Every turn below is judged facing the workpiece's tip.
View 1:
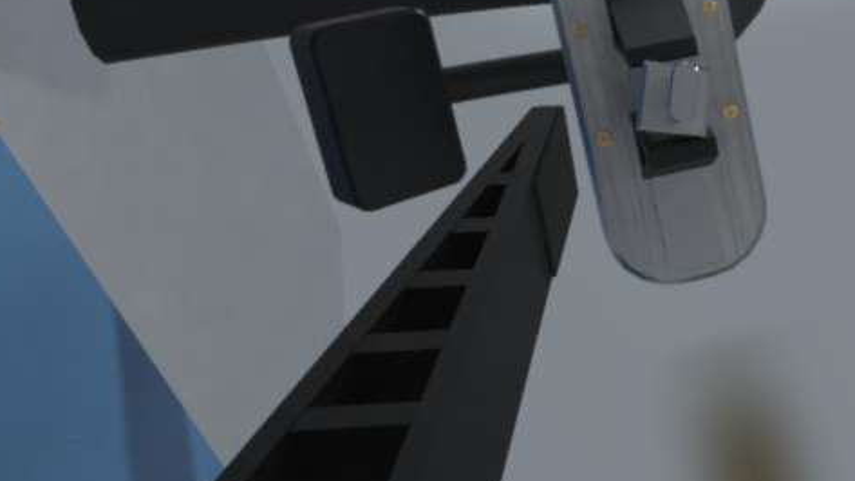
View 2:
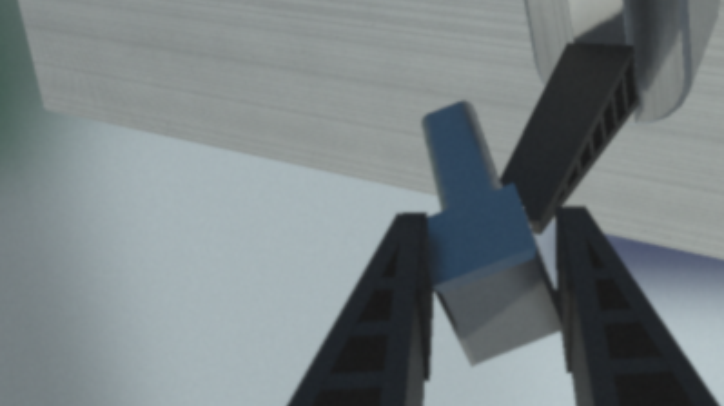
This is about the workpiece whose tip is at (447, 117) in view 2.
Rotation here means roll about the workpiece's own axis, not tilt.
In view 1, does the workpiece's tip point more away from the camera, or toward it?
Toward
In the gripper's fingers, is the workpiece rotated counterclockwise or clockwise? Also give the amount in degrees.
18 degrees clockwise
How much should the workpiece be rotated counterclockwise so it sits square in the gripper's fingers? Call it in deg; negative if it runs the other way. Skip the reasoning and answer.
+18
